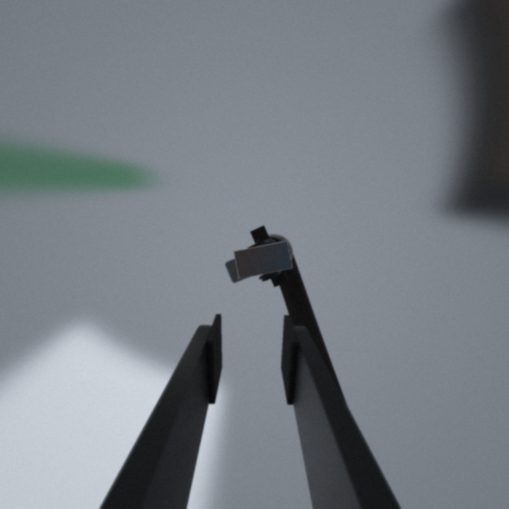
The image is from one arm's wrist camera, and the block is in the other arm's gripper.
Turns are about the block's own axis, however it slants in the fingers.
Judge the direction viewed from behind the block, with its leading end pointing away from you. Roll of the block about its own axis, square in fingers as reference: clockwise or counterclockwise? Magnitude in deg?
12° counterclockwise

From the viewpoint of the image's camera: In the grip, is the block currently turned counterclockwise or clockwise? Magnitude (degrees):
12° clockwise
